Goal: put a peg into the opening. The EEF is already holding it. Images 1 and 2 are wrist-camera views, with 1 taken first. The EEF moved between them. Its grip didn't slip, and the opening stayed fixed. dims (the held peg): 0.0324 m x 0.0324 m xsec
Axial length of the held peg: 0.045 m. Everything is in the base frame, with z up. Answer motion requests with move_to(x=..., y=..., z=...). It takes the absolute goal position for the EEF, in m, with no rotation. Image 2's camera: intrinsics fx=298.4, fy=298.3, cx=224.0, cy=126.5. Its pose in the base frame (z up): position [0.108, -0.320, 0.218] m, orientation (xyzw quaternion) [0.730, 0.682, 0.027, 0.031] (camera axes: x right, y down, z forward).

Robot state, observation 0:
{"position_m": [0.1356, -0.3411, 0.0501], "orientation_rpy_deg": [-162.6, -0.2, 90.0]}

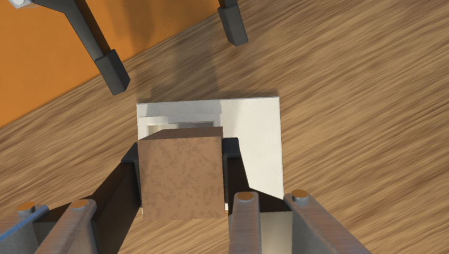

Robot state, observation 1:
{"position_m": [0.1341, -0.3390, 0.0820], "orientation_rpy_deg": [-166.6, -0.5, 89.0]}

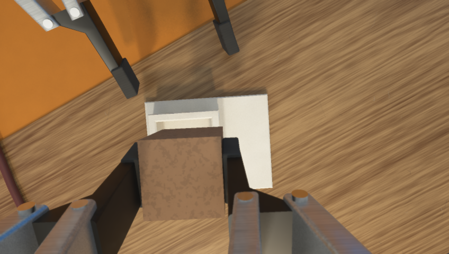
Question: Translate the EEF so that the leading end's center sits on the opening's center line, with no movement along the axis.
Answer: move_to(x=0.1338, y=-0.3489, z=0.0820)

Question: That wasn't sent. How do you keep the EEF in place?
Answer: move_to(x=0.1341, y=-0.3390, z=0.0820)

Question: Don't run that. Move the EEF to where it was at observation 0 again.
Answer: move_to(x=0.1356, y=-0.3411, z=0.0501)

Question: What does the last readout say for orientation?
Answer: [-166.6, -0.5, 89.0]
